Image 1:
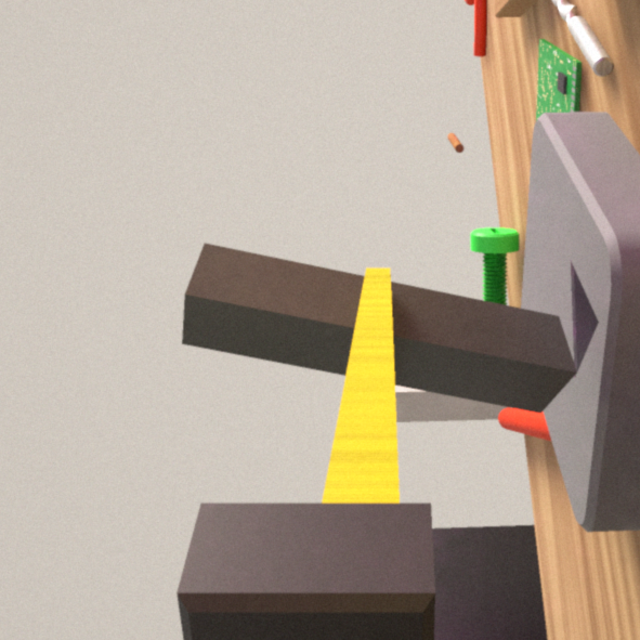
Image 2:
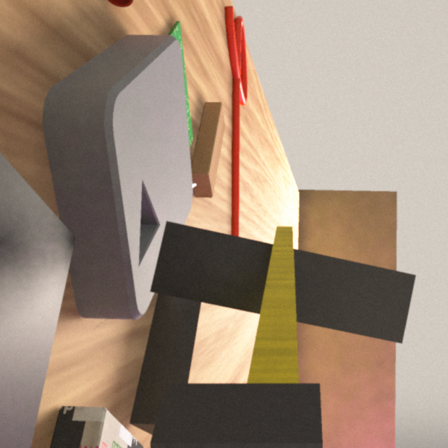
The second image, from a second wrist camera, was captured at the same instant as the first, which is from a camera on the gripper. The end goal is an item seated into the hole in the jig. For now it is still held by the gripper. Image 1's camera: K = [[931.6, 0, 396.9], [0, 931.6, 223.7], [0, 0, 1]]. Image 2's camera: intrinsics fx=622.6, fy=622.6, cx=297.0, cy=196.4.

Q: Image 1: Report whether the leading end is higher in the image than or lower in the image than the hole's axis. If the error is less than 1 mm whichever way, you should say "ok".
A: Lower
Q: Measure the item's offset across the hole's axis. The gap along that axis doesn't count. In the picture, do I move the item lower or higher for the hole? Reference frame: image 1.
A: Move it higher in the picture.
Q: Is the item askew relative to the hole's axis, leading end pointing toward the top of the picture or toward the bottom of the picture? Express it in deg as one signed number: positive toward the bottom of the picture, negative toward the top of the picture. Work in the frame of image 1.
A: +12
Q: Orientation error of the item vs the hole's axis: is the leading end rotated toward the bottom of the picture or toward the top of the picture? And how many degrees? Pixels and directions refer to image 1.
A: 12 degrees down
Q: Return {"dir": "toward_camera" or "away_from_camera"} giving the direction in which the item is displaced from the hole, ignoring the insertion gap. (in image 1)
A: {"dir": "toward_camera"}
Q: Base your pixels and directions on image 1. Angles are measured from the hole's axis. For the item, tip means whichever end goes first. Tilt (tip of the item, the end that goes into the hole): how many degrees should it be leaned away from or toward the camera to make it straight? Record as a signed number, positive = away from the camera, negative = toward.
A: -6°
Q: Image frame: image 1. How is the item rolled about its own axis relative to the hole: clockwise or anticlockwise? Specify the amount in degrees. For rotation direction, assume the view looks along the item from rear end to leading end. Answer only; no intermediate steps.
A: 0 degrees
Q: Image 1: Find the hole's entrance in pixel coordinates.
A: (580,319)
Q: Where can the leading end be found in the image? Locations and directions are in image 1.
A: (558,367)
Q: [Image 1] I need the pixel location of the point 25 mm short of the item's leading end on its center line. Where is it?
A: (431,341)
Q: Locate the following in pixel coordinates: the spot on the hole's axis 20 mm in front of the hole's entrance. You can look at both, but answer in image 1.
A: (484,322)
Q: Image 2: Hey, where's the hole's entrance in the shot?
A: (147,223)
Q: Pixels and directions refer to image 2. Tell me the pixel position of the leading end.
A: (160,255)
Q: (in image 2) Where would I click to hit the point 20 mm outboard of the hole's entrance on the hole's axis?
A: (213,224)
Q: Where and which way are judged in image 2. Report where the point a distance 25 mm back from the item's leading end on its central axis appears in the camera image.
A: (248,274)
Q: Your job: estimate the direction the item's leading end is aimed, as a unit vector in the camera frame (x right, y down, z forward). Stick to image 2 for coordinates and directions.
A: [-0.97, -0.22, -0.09]
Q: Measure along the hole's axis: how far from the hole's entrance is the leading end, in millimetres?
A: 8.2 mm
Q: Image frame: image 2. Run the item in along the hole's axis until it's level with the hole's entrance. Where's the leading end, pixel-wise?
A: (131,254)
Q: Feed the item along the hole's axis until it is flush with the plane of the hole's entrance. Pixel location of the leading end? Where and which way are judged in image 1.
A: (601,365)
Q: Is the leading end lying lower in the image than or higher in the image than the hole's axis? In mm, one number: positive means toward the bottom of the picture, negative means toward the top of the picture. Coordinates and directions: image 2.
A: +9.1
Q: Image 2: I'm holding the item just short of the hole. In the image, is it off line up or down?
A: down
